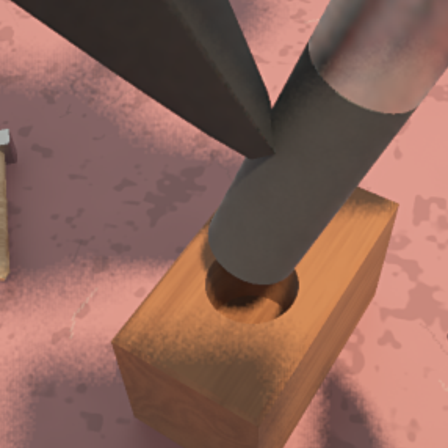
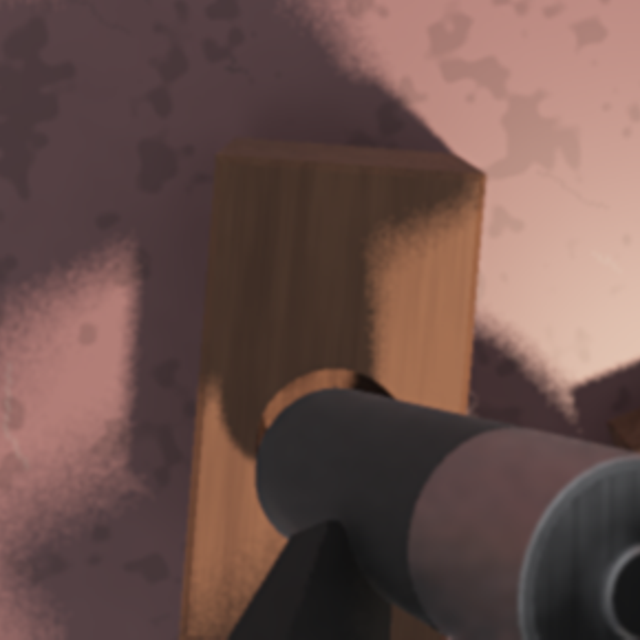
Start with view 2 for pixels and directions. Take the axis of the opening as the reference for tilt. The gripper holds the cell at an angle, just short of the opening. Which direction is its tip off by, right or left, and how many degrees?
Left, 19 degrees
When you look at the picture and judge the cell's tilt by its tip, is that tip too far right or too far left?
The tip is too far left.
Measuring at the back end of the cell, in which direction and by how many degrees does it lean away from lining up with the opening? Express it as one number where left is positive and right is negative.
-19°
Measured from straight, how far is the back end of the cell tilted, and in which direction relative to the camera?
9°, toward the camera
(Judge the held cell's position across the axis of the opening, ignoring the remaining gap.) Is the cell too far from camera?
No
